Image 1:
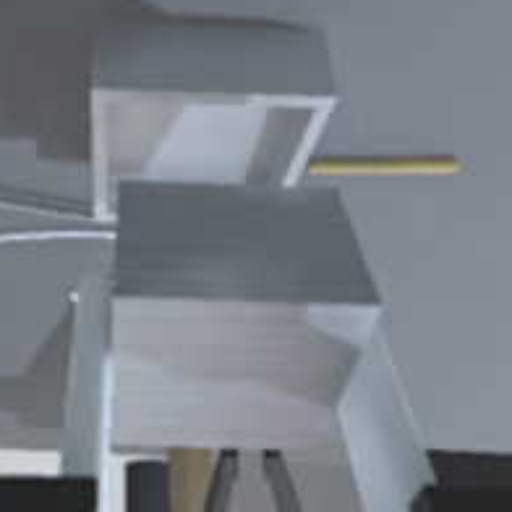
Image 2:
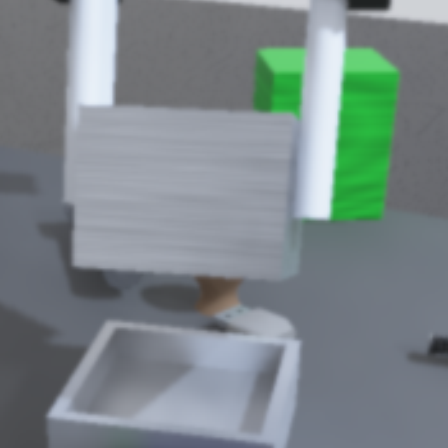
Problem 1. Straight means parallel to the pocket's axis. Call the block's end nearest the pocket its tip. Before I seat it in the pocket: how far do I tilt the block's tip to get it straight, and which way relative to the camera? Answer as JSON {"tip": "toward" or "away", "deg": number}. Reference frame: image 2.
{"tip": "away", "deg": 20.4}
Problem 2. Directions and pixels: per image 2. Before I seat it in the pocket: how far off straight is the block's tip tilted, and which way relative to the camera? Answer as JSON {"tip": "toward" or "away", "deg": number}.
{"tip": "toward", "deg": 20.4}
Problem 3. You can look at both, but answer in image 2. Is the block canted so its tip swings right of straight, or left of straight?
Left
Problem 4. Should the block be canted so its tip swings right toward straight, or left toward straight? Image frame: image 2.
Right
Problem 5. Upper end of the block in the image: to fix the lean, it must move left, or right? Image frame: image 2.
left
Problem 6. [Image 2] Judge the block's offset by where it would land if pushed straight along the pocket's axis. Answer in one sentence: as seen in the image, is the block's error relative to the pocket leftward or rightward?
Its error is rightward.
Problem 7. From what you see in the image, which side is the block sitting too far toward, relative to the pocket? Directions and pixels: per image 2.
The right
